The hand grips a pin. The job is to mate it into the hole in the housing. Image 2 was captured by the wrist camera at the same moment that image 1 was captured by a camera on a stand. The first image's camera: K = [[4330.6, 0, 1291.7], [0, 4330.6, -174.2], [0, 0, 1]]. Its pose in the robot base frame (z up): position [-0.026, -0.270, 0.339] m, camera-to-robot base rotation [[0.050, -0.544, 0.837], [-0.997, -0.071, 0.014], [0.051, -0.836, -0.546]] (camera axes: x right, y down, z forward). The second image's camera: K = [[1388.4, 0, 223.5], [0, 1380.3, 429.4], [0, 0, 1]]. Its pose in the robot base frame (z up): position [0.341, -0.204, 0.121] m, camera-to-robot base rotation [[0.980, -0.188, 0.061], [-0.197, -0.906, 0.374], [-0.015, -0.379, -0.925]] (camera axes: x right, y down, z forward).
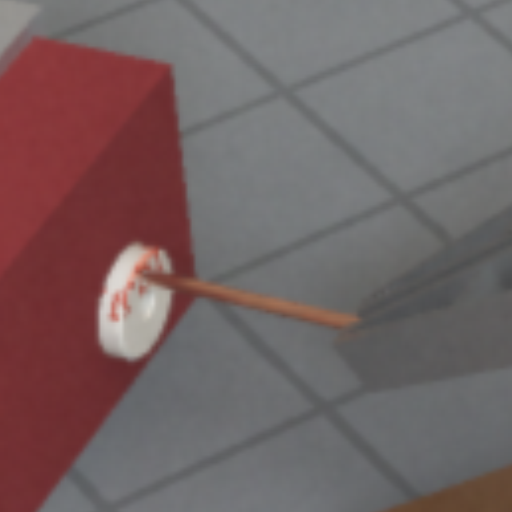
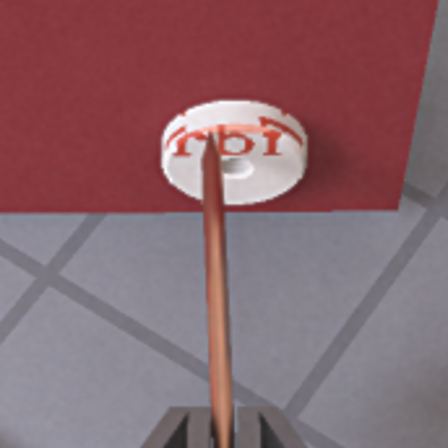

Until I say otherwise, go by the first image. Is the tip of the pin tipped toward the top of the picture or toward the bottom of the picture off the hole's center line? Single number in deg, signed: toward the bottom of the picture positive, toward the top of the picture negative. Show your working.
Tip at (135, 273)
20 mm back along its center line: (302, 312)
If it were straight, that would be at (298, 308)
The difference has a component of 3.4 px toward the bottom of the picture
At about 8.96 px/mm, that's 3.4 / 8.96 = 0.4 mm
Its back end leans asin(0.4 / 20) = 1° that way, so its tip points toward the top of the picture
So: -1
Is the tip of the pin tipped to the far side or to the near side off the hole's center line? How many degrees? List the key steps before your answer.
If it were straight, the pin would be seen about 66° from end-on
It's seen about 70° from end-on
Its back end leans 70 - 66 = 4° to the far side, so its tip points to the near side
So: near side, 4°
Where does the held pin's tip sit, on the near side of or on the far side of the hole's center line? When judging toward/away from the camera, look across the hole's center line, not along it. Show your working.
The first image: tip at (135, 273), hole at (147, 304)
The second image: tip at (210, 131), hole at (234, 168)
Let g be the gap along the axis, d the offset away from the first image's camera, and s the offset downward in the first image
s ≈ -3.1 mm
In the first image it looks -2.1 mm out along the axis: 0.92 g + 0.4 d = -2.1
In the second image it looks -2.0 mm across the axis (right is positive): 0.74 d - 0.68 s = -2.0
Solving: g = 0.1 mm, d = -5.6 mm
So: near side
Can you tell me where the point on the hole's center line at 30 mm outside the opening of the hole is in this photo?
(390, 356)
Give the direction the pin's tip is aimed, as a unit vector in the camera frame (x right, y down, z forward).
[-0.97, -0.21, 0.11]
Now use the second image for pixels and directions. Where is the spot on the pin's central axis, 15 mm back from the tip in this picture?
(217, 290)
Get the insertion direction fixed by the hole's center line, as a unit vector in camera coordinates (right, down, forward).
[0.00, -0.93, 0.38]
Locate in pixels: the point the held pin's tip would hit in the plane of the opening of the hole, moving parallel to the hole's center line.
(210, 129)
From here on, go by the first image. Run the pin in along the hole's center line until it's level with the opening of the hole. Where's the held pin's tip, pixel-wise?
(134, 273)
